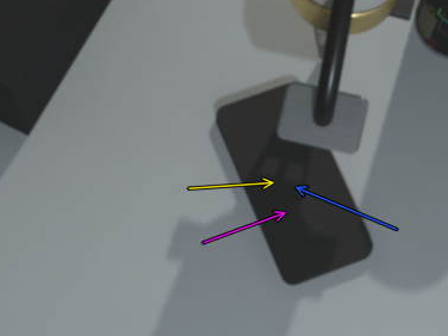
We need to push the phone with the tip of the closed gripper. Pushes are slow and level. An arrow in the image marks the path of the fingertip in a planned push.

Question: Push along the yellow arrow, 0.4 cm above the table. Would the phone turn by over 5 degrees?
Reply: No
